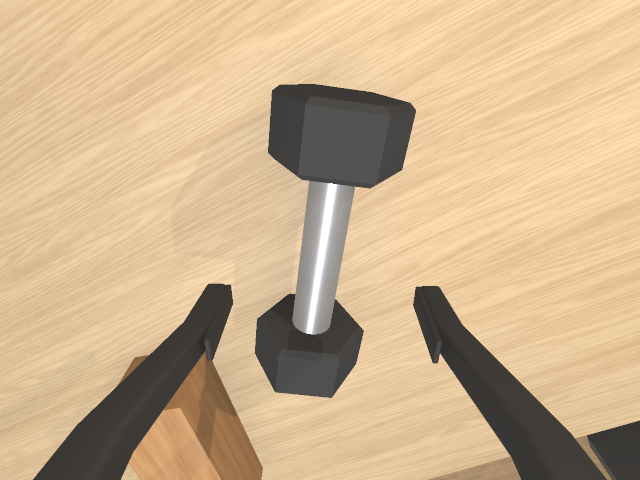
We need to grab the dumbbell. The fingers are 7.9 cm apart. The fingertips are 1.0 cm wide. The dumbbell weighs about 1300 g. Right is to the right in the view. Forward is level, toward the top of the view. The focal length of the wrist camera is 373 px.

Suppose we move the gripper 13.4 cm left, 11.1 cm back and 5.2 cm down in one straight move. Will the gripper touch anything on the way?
Yes
